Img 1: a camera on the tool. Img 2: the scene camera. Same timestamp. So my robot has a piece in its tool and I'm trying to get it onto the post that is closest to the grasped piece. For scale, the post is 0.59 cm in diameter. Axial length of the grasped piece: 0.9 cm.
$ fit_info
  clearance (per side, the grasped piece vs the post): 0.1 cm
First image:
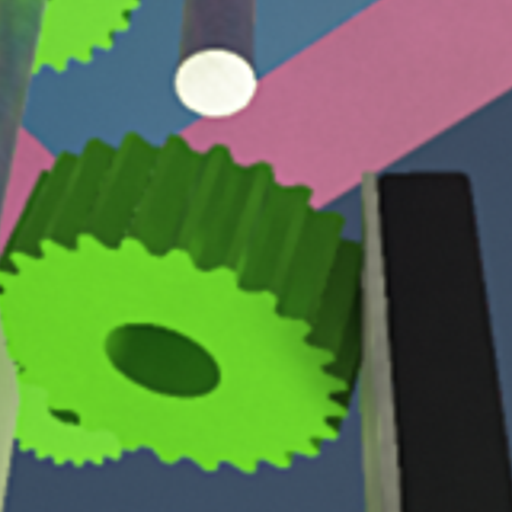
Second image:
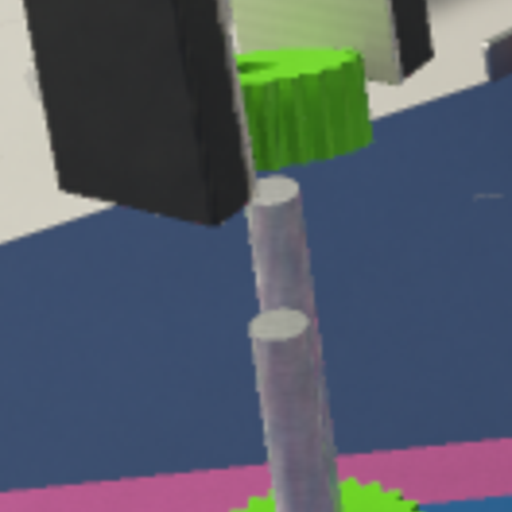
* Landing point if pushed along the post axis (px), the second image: (273, 320)
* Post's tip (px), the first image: (215, 83)
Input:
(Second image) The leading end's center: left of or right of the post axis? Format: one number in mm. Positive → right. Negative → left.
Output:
0
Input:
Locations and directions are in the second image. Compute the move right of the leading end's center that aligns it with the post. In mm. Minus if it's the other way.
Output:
0
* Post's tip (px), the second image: (278, 324)
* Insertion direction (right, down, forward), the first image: [0.00, -0.52, 0.85]
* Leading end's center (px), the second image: (250, 153)
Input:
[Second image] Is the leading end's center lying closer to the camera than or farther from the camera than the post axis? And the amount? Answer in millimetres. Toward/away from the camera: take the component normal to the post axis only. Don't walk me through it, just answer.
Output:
1 mm farther
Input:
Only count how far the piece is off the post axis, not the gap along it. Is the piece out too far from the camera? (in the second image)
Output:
Yes
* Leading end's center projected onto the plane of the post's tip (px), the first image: (210, 93)
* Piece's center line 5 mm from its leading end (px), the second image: (243, 104)
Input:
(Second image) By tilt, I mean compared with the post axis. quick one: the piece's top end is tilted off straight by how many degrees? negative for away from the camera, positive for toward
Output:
-20°
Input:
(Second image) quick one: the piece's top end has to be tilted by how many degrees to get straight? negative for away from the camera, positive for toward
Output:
+20°
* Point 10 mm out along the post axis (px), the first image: (211, 162)
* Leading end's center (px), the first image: (201, 257)
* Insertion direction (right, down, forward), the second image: [0.15, 0.90, 0.41]
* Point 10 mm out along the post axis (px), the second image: (266, 238)
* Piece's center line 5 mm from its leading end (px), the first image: (179, 316)
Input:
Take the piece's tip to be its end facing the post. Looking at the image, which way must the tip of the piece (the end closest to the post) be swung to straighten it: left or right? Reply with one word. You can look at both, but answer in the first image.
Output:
left
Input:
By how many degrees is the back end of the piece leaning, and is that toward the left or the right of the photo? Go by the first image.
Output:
15°, toward the left.
